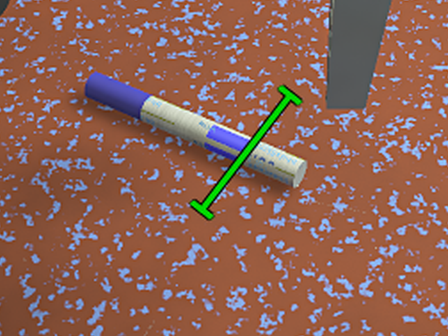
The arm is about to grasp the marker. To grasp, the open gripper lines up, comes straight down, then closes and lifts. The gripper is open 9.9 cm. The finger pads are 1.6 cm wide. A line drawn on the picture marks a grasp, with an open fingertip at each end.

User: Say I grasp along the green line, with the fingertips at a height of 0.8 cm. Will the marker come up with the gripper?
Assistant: Yes.
